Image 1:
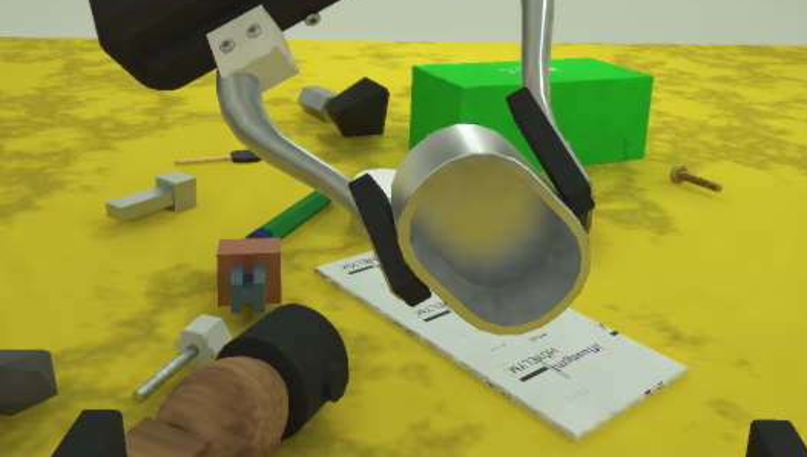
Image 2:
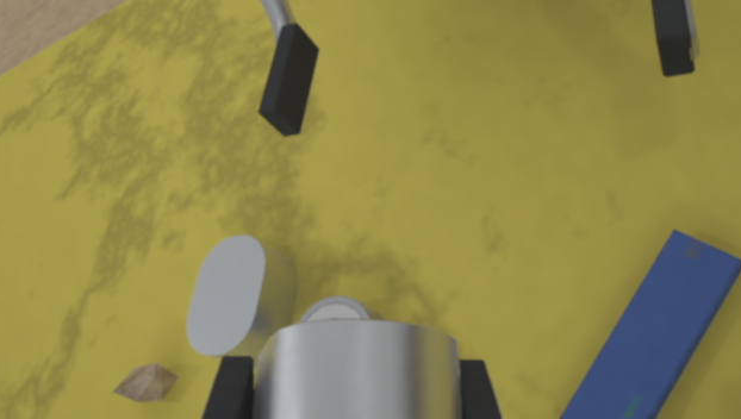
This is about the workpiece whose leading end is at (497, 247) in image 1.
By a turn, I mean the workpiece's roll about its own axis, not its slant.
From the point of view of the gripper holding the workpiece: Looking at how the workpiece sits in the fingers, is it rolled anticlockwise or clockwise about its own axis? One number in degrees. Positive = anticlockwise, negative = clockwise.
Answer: -15
